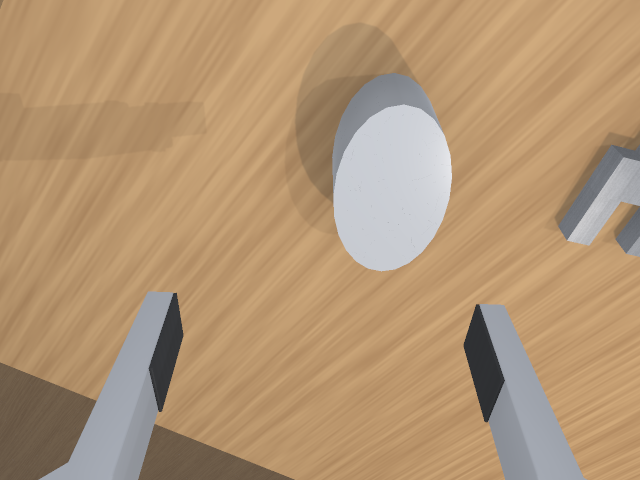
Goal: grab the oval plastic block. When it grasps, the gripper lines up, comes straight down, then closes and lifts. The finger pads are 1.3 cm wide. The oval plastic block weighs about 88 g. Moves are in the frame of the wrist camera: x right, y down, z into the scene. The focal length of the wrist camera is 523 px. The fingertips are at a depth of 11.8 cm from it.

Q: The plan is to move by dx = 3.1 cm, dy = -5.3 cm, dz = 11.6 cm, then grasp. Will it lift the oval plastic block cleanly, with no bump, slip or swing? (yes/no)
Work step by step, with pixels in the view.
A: Open fingertips: [319, 158] and [463, 164]
Their height above the table: 0.7 cm
Way in: clear.
The fingers overlap it by 2.6 cm from their tips.
Width at the pads: 4.7 cm
Once gripped, the pads press on it head-on.
Weight: about 88 g
Center of mass: [387, 176], 0.3 cm horizontally from the middle of where it's gripped
The pads can hold that.
Answer: yes

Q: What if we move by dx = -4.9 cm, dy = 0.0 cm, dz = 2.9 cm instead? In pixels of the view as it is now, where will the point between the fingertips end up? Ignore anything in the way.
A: [148, 304]

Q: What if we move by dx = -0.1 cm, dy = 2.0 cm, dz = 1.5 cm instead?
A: [322, 390]
